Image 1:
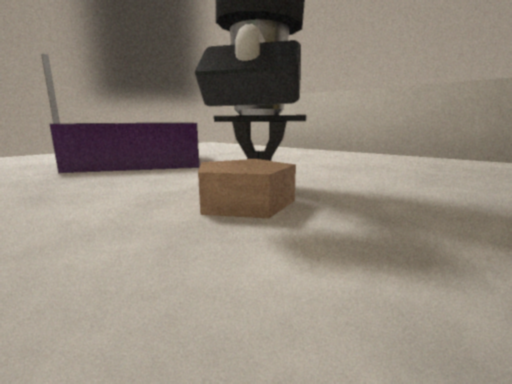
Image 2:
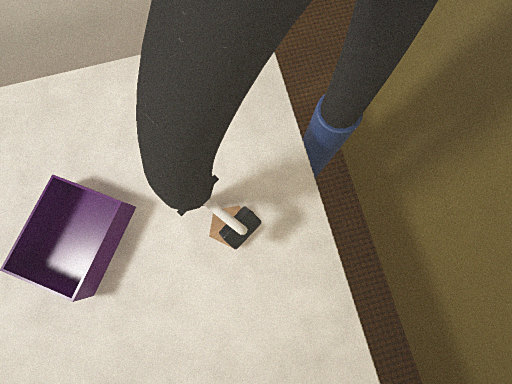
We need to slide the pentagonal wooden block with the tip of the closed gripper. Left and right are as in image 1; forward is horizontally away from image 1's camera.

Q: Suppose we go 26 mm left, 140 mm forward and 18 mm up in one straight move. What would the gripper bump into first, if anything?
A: Nothing
